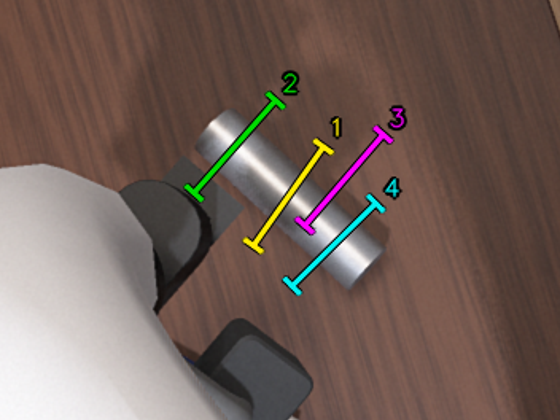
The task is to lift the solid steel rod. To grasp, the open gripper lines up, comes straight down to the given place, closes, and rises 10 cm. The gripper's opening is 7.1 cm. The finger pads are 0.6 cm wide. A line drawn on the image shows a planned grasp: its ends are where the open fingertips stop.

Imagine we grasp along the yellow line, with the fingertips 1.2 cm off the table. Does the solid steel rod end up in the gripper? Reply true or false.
true
